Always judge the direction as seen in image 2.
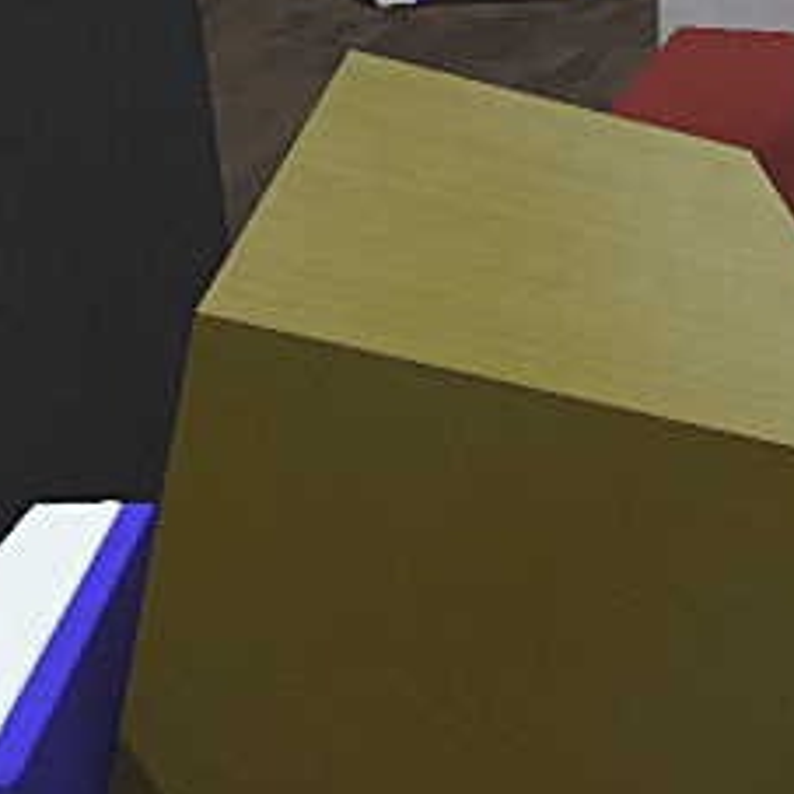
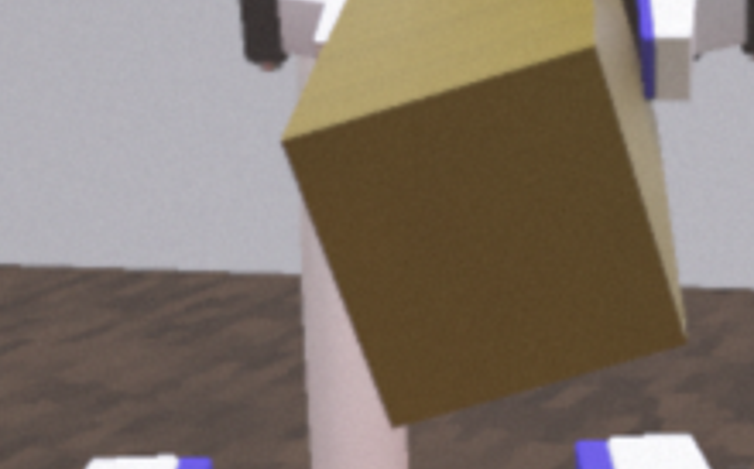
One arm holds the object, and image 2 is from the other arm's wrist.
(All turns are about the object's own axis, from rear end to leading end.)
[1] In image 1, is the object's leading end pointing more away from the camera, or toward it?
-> Away
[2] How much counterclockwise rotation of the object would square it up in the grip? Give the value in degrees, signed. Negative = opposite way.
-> -16
